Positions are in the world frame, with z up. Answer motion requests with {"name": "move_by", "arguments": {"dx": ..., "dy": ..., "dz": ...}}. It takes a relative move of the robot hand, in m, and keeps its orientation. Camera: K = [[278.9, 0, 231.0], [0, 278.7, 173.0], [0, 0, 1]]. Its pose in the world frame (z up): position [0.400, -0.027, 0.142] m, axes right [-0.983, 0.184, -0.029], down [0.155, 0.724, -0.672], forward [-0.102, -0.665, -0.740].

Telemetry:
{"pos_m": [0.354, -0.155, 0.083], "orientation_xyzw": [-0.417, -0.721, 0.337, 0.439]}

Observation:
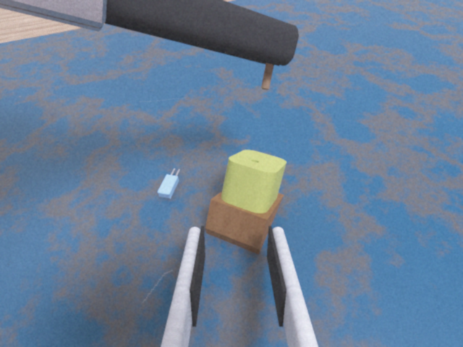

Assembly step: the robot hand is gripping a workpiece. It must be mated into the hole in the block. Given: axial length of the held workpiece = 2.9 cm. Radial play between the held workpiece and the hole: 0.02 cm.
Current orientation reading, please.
[-0.417, -0.721, 0.337, 0.439]
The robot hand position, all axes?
[0.354, -0.155, 0.083]
